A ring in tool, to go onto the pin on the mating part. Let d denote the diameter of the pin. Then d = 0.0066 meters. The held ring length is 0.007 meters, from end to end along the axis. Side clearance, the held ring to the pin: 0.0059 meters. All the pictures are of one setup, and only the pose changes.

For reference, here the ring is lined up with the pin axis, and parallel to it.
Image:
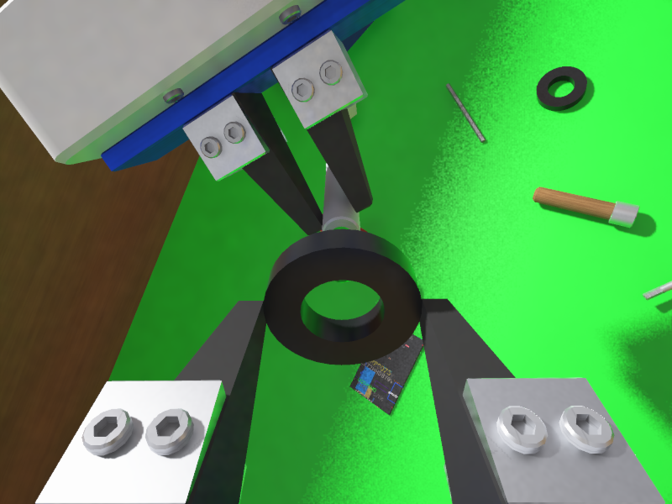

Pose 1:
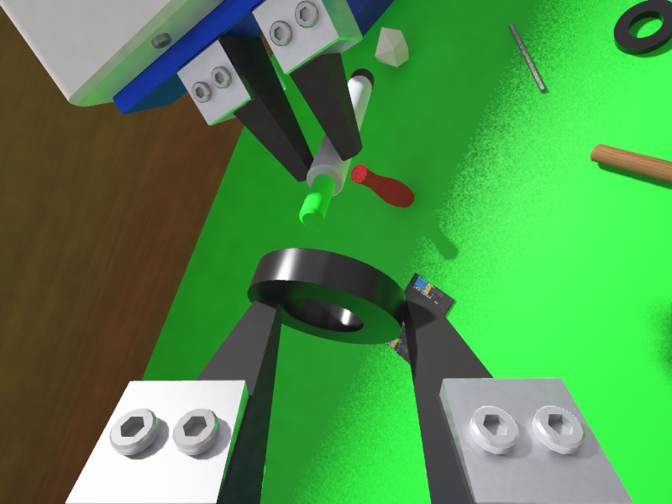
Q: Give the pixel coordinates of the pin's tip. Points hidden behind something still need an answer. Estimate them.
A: (310, 220)
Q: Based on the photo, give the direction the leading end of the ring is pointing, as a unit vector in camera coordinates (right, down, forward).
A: [0.24, -0.84, 0.48]

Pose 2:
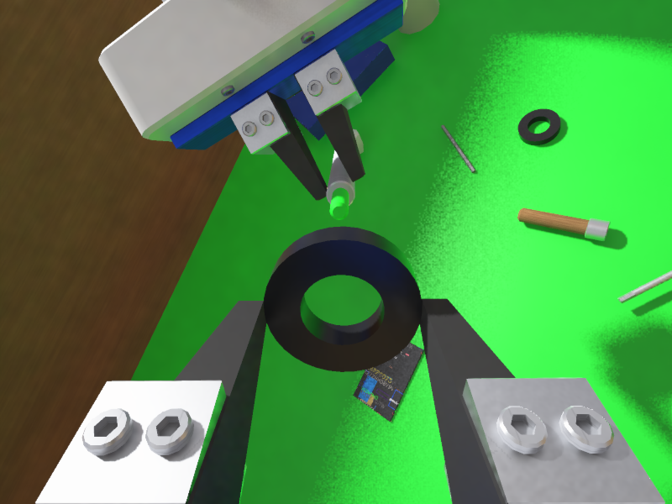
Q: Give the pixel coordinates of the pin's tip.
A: (339, 212)
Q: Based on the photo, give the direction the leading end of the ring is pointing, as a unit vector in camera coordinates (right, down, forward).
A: [0.04, -0.43, 0.90]

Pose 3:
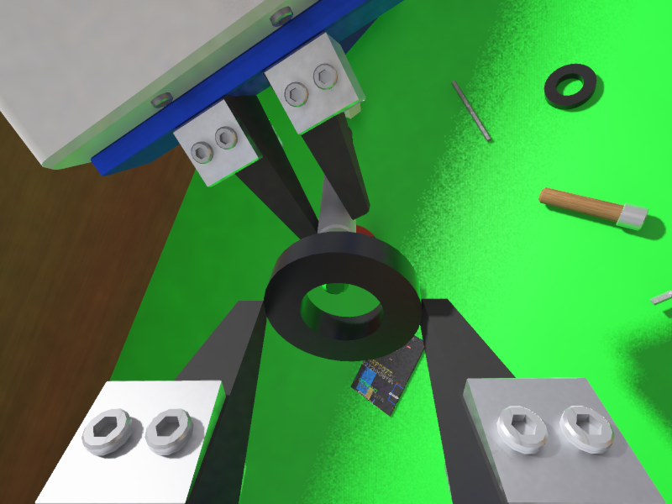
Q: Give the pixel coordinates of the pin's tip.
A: (335, 286)
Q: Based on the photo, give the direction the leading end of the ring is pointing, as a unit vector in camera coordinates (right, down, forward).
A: [0.11, -0.61, 0.78]

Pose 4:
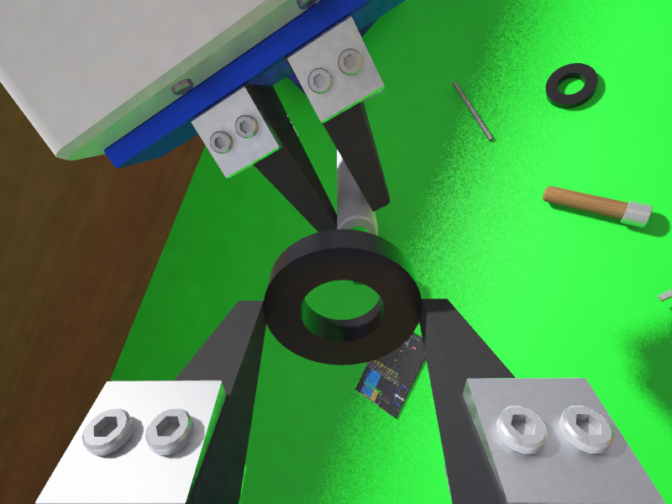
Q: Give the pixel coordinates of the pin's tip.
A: (361, 277)
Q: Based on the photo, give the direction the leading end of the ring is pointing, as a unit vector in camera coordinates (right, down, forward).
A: [0.00, -0.55, 0.83]

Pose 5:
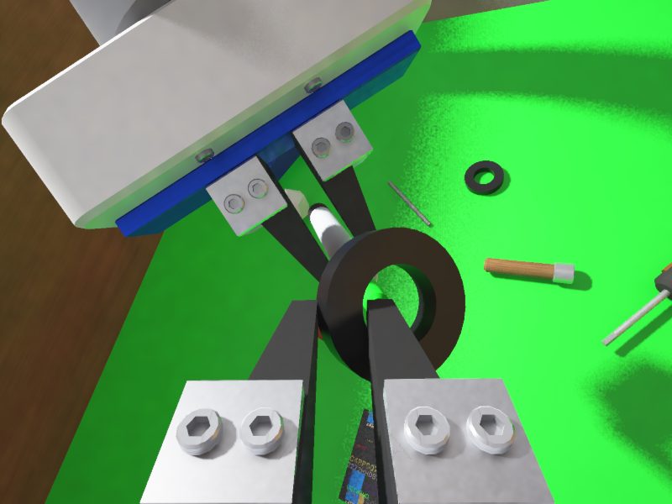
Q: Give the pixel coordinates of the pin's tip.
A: (378, 306)
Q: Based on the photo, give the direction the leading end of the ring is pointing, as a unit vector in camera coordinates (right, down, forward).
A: [-0.35, 0.04, 0.94]

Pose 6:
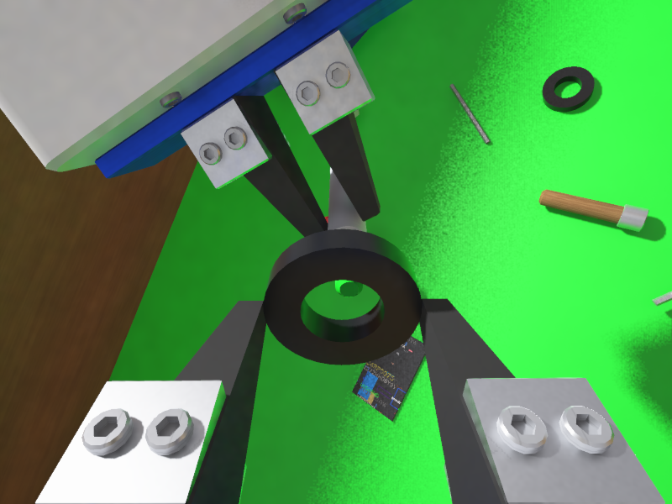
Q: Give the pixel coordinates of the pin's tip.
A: (349, 289)
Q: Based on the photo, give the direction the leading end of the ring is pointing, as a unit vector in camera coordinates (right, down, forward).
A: [0.01, -0.55, 0.83]
